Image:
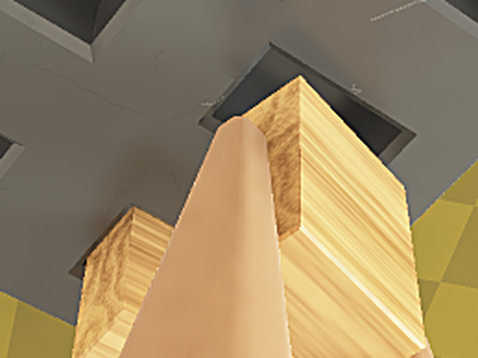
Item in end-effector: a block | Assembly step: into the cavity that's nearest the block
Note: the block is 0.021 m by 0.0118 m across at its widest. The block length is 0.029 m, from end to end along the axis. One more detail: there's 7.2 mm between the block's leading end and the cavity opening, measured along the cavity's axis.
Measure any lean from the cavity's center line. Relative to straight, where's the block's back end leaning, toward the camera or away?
It's leaning toward the camera.
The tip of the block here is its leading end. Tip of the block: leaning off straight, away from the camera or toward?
Away
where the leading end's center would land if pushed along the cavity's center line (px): (312, 122)
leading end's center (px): (316, 156)
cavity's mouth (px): (308, 129)
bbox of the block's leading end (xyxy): [224, 73, 403, 232]
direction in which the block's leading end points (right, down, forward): [-0.03, -0.48, 0.87]
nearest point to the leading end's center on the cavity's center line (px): (312, 162)
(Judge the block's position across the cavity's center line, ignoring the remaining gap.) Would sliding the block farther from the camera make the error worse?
No
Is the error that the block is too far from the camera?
No
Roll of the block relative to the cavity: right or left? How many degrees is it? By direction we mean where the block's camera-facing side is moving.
right, 13.5 degrees
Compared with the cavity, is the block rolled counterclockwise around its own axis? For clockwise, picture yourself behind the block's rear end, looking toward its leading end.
no
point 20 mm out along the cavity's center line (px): (318, 229)
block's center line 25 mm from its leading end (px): (319, 289)
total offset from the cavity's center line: 1.1 mm
